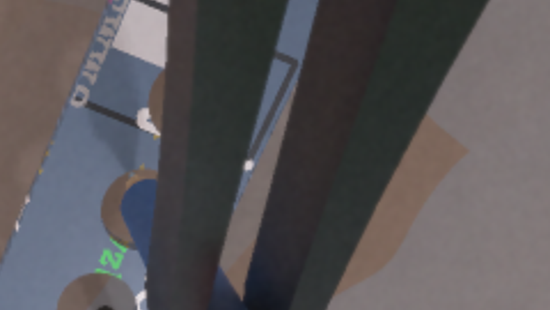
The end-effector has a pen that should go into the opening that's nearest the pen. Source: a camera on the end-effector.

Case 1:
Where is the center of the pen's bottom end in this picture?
(131, 175)

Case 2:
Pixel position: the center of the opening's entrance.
(142, 210)

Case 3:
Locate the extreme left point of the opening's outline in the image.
(100, 209)

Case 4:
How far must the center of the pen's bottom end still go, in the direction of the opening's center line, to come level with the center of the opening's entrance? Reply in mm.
0.2 mm

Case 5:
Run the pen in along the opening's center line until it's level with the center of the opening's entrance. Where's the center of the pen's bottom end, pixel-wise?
(131, 175)

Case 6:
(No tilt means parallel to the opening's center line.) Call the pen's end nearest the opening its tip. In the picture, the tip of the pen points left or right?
left

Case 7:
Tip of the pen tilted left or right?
Left

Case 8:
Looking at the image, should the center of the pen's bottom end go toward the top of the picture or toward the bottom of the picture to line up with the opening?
down

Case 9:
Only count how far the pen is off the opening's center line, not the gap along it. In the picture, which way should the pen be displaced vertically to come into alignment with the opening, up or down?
Down

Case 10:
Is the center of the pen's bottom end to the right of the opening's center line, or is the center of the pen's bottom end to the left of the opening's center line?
left

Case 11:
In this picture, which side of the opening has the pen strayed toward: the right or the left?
It has strayed toward the left.
